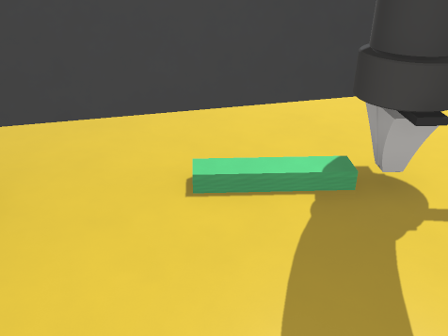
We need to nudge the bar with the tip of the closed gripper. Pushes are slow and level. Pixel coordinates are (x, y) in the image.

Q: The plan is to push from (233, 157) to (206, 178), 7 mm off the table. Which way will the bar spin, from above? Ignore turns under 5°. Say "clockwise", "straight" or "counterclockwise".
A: counterclockwise
